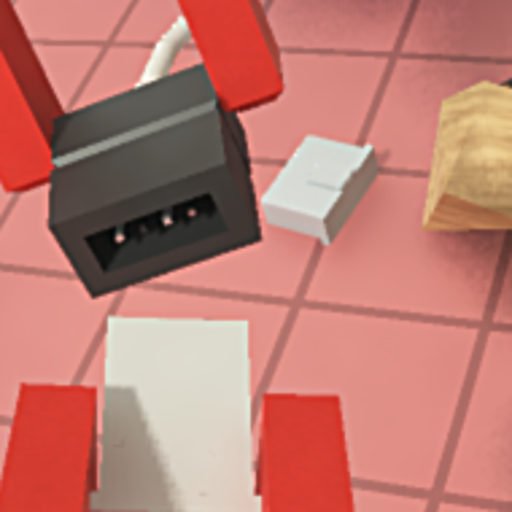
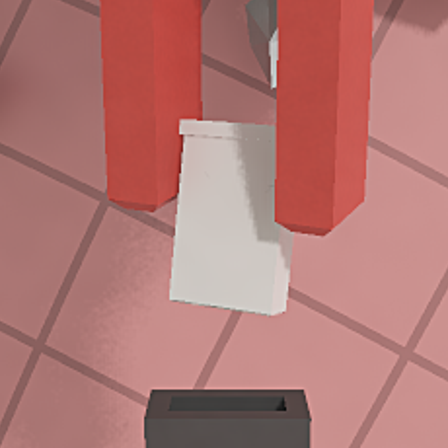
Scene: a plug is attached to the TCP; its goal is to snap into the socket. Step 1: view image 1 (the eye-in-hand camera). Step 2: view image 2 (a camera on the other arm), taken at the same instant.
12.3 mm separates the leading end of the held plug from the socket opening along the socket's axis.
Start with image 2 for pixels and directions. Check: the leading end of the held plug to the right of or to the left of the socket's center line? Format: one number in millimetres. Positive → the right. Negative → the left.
-0.1

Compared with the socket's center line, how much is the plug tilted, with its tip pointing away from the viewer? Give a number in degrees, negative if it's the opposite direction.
-5.2

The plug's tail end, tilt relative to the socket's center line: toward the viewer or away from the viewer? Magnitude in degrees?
5.2° away

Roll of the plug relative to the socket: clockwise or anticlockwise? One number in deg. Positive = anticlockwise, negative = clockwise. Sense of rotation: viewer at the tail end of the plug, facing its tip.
-24.2

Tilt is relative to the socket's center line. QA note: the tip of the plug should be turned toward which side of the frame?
Right

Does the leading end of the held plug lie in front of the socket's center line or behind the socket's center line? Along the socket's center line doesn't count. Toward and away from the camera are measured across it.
Behind

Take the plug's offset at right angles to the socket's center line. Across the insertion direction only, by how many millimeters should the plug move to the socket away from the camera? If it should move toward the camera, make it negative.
-4.5 mm

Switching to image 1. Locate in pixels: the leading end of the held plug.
(176, 333)

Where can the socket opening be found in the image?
(156, 233)

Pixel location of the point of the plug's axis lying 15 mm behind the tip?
(175, 446)

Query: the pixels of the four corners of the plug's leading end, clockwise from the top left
(108, 315), (247, 319), (243, 351), (108, 347)

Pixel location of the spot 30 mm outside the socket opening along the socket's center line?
(167, 427)

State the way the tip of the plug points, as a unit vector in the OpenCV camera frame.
[-0.01, -0.73, 0.68]

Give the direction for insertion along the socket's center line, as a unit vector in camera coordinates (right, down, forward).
[-0.07, -0.64, 0.76]

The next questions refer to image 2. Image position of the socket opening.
(227, 403)

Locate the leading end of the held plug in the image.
(226, 307)

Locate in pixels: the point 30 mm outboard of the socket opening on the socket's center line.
(227, 180)

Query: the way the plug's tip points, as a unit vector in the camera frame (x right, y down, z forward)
[-0.10, 0.96, 0.25]

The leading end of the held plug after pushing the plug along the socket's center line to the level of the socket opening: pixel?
(226, 393)

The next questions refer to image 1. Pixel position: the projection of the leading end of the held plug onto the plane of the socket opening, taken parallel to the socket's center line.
(171, 260)

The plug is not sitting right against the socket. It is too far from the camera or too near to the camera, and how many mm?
Too far from the camera, by 4.2 mm.

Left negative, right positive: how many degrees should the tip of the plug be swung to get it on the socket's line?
-3.5°

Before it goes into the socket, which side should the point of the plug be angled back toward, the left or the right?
It should be angled back toward the left.
